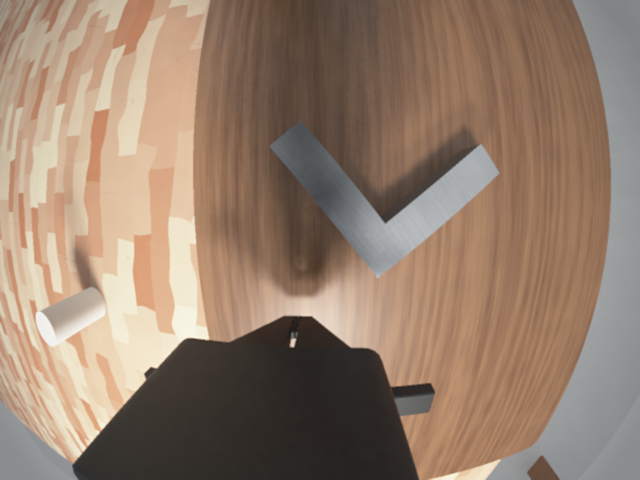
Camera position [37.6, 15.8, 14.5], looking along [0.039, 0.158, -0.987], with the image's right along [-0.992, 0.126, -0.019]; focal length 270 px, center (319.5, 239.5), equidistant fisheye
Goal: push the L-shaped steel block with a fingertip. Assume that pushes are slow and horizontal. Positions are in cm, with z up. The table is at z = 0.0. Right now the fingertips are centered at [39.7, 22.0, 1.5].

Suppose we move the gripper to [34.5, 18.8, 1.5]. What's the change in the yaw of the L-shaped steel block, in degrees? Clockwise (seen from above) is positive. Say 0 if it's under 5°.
-20
